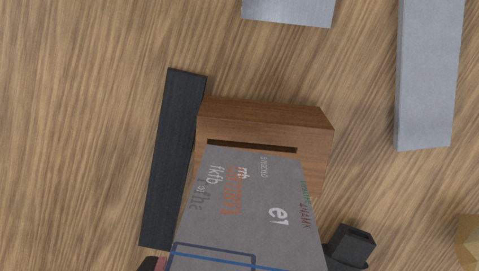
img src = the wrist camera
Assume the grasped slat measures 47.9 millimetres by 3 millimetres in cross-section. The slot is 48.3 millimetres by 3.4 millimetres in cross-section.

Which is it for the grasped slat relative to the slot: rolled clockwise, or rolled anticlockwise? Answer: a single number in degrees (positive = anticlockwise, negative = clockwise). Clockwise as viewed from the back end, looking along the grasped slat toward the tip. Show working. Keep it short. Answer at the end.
Across its tip, its midline runs from [206, 146] to [299, 162]
Matched to the slot, that would run from [205, 149] to [299, 159]
So it's rolled about 3° clockwise
=> -3

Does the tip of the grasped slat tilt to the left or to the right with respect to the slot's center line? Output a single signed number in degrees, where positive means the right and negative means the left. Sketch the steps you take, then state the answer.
Tip at [252, 154]
50 mm back along its center line: [251, 210]
If it were straight, that would be at [256, 210]
The difference has a component of 5.5 px to the left
At about 2.65 px/mm, that's 5.5 / 2.65 = 2.1 mm
Its back end leans asin(2.1 / 50) = 2° that way, so its tip points to the right
=> 2
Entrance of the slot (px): [252, 146]
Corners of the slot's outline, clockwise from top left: [207, 138], [297, 147], [296, 153], [206, 144]
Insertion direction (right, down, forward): [0.00, -0.38, 0.93]
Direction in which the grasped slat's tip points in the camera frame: [0.05, -0.37, 0.93]
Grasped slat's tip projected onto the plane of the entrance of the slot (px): [252, 145]
